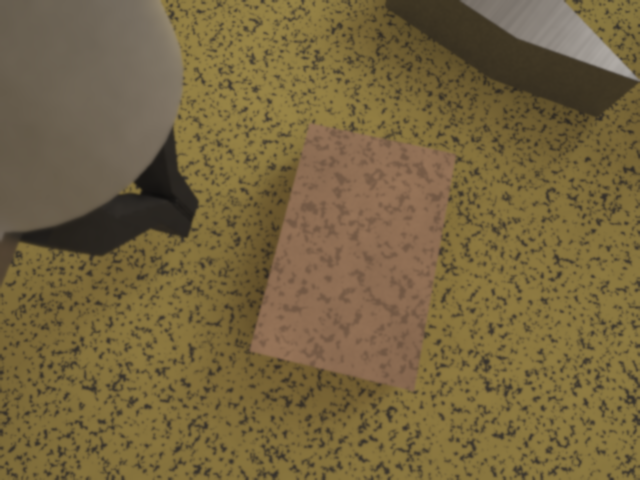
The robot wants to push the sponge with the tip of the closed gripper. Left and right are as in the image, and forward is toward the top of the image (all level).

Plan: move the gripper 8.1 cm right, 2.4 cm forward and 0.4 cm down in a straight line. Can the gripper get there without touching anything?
No
